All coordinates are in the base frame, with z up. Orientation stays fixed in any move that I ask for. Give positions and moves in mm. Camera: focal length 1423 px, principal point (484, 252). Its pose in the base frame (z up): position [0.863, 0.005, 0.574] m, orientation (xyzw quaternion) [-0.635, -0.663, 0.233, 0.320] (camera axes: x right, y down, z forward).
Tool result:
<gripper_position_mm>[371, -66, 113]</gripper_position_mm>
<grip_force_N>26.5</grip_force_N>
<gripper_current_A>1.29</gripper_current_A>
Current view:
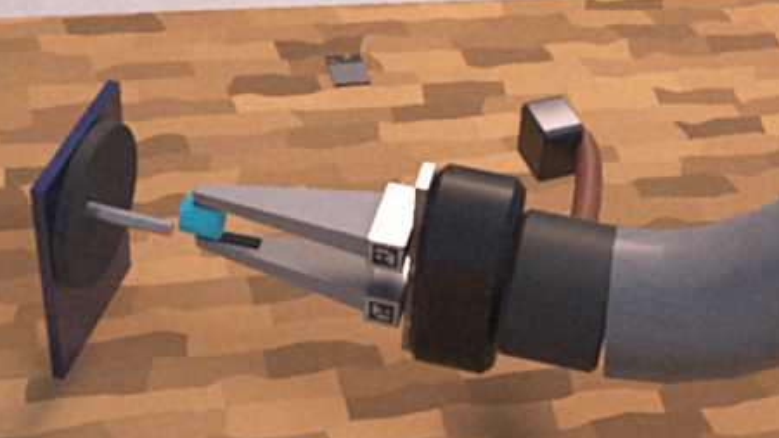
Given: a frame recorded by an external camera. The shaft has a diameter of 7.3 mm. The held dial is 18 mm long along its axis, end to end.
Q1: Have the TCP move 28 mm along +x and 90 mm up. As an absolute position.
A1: [399, -66, 203]
